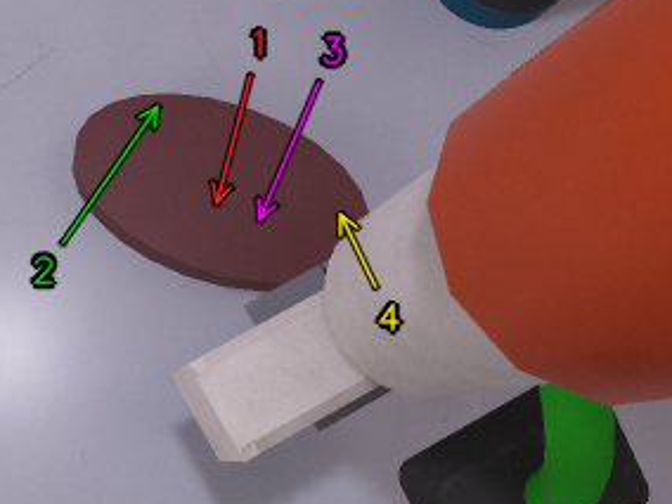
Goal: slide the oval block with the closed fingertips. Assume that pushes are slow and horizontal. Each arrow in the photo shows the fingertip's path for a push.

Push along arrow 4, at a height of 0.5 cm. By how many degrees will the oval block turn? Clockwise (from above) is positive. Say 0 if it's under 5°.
-17
